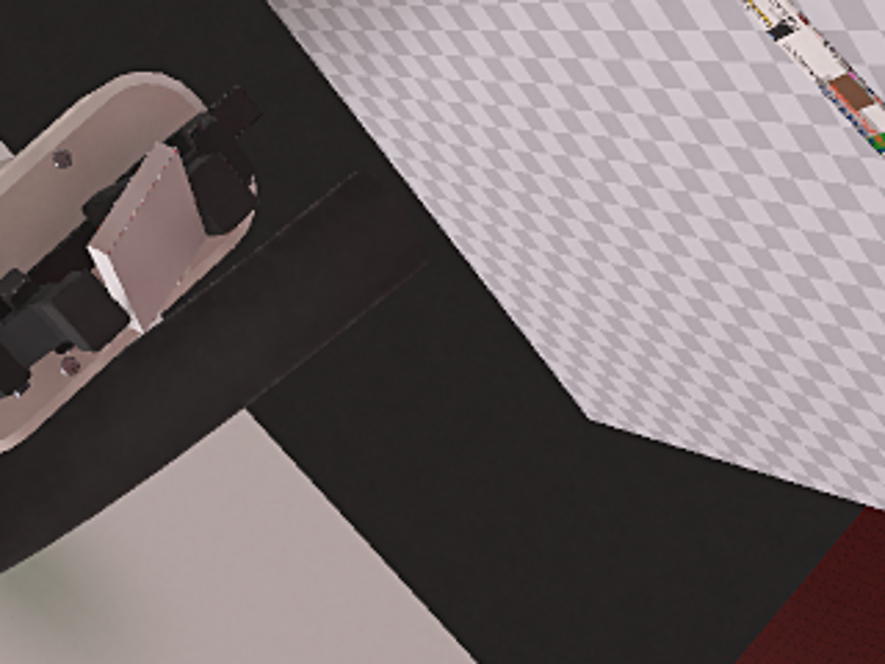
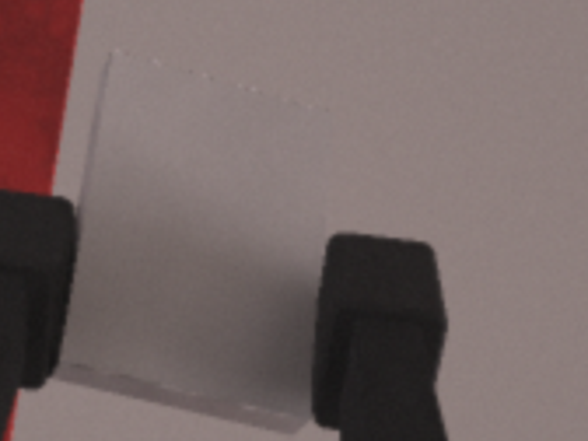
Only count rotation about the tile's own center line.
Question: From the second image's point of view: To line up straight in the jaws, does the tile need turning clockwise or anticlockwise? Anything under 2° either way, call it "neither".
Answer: Anticlockwise

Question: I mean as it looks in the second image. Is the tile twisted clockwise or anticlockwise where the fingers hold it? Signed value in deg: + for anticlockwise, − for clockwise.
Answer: -15

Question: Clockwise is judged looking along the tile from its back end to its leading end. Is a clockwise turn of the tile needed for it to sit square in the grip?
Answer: No
